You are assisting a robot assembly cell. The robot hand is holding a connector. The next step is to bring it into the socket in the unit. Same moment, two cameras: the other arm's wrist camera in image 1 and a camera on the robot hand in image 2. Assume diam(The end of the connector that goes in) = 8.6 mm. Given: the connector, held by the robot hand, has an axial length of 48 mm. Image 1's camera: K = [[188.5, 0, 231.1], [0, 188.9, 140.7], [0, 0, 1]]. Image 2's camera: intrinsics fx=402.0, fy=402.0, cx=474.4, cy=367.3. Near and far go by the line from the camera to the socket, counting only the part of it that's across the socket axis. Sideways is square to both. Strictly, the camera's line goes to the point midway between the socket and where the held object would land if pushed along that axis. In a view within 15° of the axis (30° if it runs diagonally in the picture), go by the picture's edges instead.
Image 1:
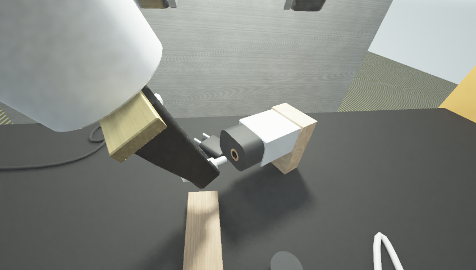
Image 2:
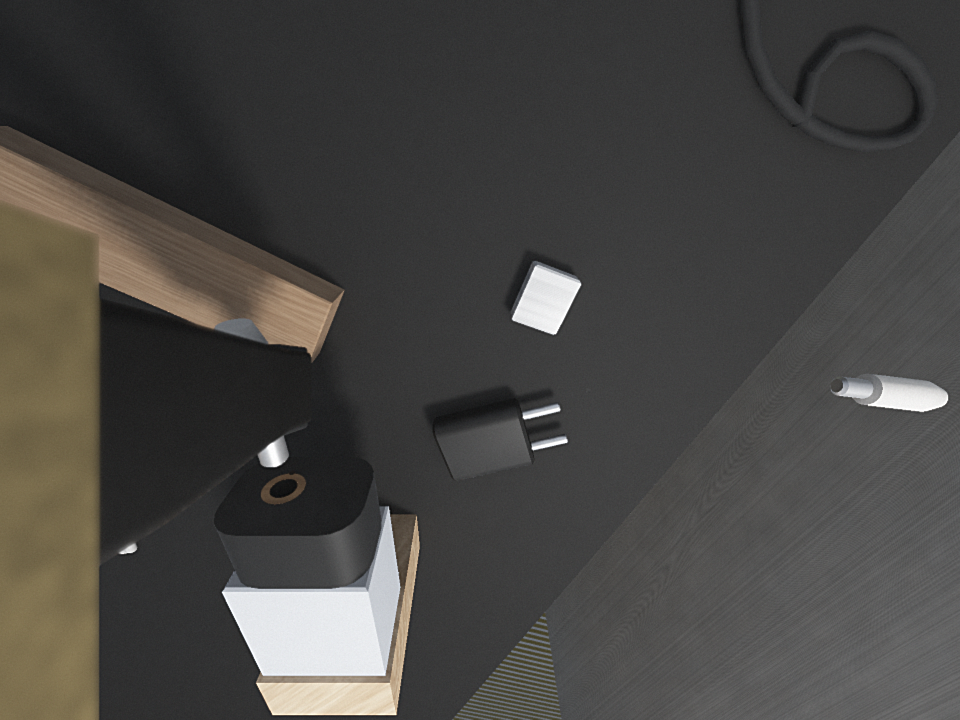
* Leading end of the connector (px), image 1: (225, 159)
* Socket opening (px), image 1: (234, 154)
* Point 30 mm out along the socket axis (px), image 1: (210, 165)
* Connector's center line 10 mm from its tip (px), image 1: (217, 162)
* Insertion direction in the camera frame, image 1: [0.82, -0.31, 0.49]
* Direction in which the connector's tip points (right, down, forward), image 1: [0.82, -0.31, 0.49]
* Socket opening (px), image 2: (283, 488)
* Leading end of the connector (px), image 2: (275, 460)
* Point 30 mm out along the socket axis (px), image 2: (261, 415)
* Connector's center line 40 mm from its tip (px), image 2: (241, 351)
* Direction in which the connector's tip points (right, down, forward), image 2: [0.00, 0.88, 0.48]
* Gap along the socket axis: 12 mm
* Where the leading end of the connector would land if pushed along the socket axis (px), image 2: (283, 486)
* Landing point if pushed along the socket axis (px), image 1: (234, 155)

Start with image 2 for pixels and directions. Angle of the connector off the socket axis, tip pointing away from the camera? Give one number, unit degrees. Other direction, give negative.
0
